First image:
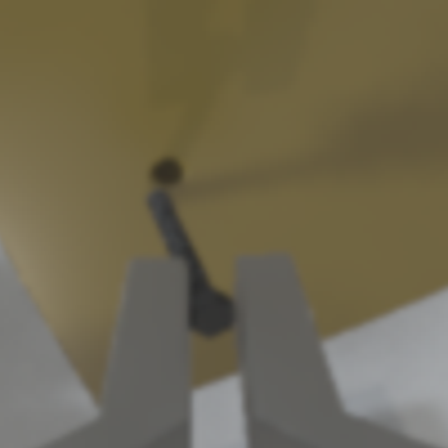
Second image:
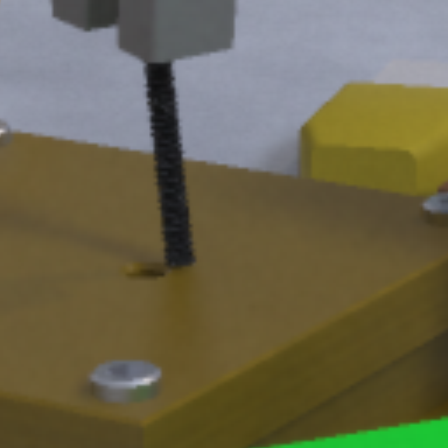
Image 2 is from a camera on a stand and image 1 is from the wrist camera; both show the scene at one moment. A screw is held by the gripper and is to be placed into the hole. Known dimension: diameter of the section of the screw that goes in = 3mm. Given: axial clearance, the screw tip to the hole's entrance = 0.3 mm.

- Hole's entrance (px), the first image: (169, 175)
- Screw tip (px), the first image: (157, 198)
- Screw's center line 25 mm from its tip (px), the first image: (211, 316)
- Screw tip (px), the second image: (180, 264)
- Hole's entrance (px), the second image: (145, 270)
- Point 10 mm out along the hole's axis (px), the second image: (140, 168)
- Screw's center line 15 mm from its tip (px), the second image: (162, 108)
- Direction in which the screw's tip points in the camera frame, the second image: [0.08, 0.95, 0.29]
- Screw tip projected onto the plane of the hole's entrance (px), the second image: (180, 267)
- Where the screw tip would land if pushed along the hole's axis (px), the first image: (157, 197)

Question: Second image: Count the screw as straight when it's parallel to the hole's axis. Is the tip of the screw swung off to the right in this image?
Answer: Yes.

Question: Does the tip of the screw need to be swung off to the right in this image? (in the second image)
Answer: No.

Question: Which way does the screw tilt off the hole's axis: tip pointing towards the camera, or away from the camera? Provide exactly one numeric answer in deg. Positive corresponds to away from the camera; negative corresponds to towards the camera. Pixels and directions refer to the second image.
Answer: -6

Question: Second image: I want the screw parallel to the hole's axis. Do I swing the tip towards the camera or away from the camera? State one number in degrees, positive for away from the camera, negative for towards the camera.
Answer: +6

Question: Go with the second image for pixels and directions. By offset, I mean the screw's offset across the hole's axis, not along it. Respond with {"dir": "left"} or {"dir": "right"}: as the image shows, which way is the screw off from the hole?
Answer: {"dir": "right"}

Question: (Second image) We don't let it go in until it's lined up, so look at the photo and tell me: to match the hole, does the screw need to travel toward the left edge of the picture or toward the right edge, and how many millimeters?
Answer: Toward the left edge, 3.4 mm

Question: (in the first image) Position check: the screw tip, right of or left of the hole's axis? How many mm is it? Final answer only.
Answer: Left, 1.9 mm
